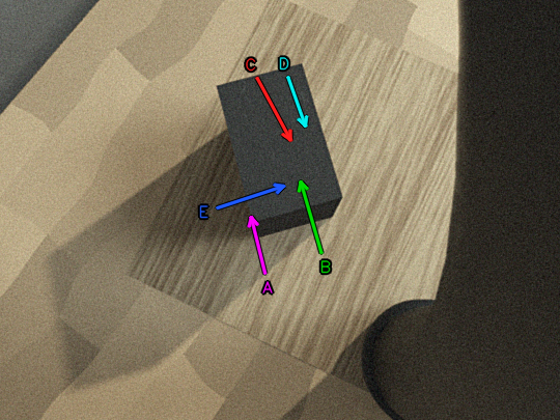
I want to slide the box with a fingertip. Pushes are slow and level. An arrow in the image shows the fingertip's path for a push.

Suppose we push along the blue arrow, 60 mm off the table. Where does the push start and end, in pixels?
From (217, 207) to (283, 186)

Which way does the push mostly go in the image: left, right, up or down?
right

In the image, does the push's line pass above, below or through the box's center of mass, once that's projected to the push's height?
Below it

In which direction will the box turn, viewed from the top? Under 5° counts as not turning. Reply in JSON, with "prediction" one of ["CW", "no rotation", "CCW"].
{"prediction": "CCW"}
